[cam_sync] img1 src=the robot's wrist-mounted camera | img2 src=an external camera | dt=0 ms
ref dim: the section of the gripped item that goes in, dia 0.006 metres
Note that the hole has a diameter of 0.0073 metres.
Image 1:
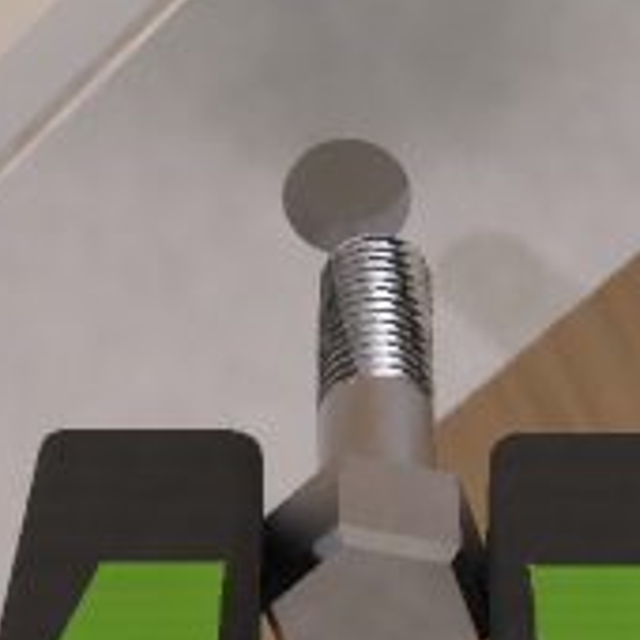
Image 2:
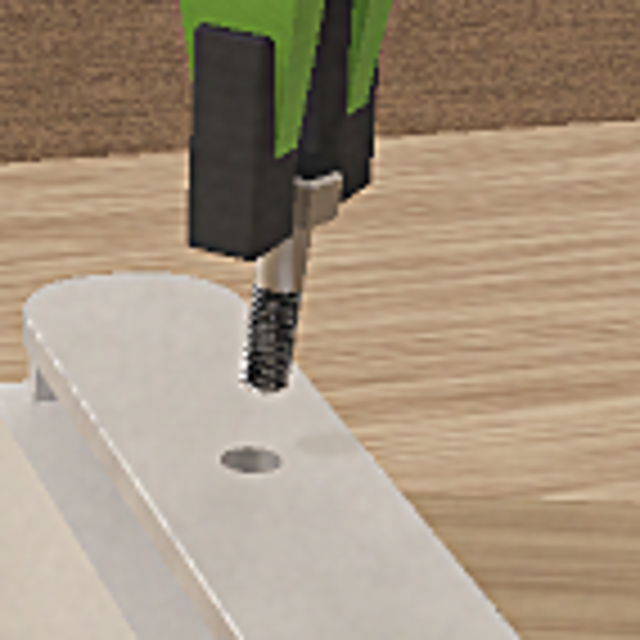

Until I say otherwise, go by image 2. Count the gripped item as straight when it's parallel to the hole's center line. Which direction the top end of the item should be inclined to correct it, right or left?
It should be inclined to the left.
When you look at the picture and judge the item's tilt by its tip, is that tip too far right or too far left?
The tip is too far left.
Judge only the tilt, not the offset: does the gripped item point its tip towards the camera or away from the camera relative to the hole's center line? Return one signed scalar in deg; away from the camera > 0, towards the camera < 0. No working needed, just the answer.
3
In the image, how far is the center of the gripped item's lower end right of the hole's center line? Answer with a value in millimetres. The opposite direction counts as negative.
0.9
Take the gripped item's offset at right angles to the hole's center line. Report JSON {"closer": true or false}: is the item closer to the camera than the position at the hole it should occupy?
{"closer": false}
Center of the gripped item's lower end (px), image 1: (375, 277)
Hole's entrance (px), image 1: (347, 198)
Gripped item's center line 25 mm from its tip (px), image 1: (375, 583)
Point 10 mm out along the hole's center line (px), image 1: (345, 279)
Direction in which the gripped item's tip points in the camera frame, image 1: [0.01, -0.59, 0.80]
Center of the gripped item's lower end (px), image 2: (263, 383)
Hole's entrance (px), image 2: (251, 460)
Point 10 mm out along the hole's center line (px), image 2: (255, 381)
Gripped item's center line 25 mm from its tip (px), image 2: (293, 186)
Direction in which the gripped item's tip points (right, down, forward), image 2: [-0.13, 0.89, 0.44]
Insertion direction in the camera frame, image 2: [-0.04, 0.92, 0.40]
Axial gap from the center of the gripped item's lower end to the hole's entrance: 9.3 mm
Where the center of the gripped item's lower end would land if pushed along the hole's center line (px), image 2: (259, 455)
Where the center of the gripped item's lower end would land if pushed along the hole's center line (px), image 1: (375, 201)
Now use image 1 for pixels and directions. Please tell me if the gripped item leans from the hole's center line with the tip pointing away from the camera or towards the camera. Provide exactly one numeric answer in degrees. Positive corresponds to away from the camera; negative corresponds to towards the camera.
-6
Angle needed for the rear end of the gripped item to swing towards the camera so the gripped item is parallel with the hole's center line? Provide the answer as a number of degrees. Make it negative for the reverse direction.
6
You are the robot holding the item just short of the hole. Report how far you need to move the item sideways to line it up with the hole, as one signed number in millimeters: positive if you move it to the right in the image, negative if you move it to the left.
-1.6 mm
